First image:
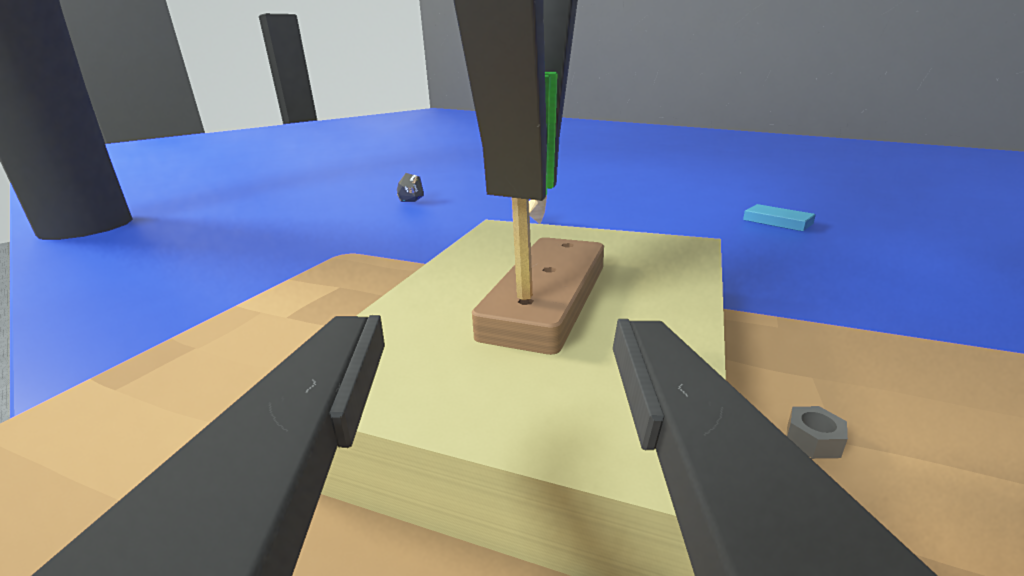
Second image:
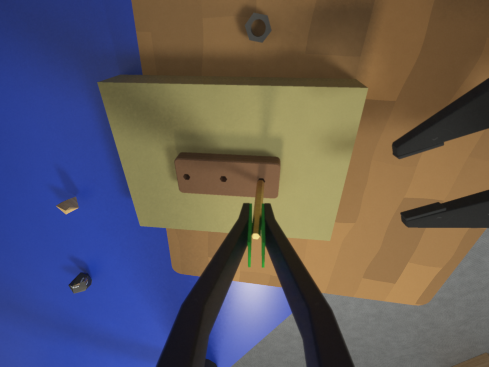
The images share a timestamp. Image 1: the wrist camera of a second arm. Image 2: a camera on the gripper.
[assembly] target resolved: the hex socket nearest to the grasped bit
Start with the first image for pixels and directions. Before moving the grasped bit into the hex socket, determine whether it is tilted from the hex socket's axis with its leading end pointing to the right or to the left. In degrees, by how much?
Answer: 1° right
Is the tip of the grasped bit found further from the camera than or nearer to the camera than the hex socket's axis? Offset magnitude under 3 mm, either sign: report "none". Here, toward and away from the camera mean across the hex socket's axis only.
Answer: none
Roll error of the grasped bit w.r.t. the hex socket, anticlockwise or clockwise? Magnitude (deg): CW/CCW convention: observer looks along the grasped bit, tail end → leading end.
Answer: Hard to tell from this view: probably between 22° clockwise and 8° anticlockwise. A closer look or another angle would help.
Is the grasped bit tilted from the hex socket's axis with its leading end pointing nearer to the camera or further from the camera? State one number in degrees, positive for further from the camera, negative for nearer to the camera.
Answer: 0
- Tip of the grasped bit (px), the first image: (524, 297)
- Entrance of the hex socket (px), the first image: (525, 301)
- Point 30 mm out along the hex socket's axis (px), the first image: (523, 220)
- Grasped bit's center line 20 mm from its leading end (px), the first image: (522, 244)
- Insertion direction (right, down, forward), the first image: [0.03, 0.90, 0.43]
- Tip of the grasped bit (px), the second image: (260, 182)
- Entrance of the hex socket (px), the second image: (261, 181)
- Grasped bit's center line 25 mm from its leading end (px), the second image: (258, 202)
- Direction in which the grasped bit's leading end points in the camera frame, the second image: [0.10, -0.55, 0.83]
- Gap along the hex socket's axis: 2 mm
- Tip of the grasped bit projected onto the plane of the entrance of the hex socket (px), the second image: (260, 181)
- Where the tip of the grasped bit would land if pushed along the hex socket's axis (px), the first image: (525, 300)
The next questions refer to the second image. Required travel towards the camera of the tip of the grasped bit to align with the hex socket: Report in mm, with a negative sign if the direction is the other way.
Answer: 0
